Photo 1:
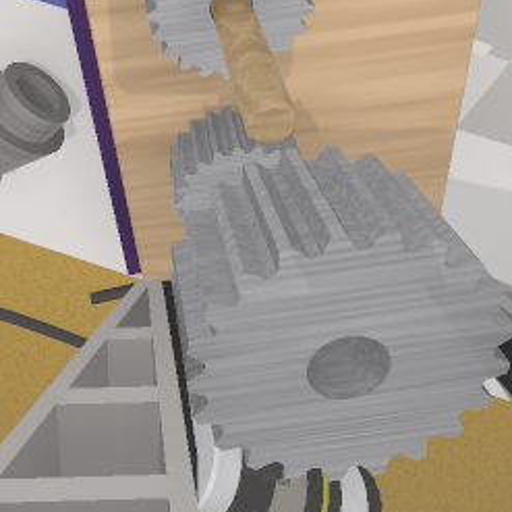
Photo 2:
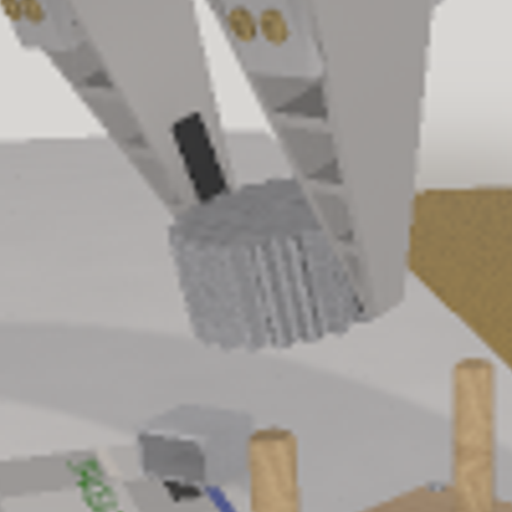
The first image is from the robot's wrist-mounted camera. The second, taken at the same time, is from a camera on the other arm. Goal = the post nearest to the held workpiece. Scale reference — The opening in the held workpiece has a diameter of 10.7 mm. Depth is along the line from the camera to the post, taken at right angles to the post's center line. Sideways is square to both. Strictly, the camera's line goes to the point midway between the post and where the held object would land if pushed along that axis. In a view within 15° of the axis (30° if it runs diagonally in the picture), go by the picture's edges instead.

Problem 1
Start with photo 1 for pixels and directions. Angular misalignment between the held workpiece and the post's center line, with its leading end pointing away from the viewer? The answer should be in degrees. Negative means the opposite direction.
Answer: 11
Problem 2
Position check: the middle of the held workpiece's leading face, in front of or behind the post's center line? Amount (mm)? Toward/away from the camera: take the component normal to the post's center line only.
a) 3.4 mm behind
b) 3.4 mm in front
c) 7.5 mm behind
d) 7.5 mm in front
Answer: c
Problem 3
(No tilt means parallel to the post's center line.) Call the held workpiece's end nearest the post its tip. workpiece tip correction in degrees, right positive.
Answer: 5
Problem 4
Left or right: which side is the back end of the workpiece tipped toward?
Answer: Right
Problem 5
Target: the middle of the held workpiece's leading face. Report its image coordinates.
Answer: [301, 263]
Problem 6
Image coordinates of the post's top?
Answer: [272, 126]
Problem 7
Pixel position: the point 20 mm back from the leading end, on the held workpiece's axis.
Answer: [348, 367]
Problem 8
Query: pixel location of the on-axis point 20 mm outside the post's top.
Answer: [299, 205]
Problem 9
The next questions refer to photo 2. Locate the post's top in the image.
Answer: [271, 434]
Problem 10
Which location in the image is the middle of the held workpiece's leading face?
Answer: [296, 307]
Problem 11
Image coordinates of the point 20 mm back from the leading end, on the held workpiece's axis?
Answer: [273, 209]
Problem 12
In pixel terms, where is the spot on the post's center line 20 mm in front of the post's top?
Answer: [265, 337]
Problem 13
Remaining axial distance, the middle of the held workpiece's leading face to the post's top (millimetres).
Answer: 24.6 mm
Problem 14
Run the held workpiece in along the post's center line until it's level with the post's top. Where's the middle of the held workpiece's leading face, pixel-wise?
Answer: [301, 426]
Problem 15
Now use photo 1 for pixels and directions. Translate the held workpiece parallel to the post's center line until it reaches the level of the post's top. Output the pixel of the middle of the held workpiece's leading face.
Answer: [268, 159]
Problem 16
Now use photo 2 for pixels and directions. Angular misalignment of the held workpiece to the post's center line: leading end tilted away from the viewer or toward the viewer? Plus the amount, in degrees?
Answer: Away, 6 degrees
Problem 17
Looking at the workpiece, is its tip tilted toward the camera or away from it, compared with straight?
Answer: away
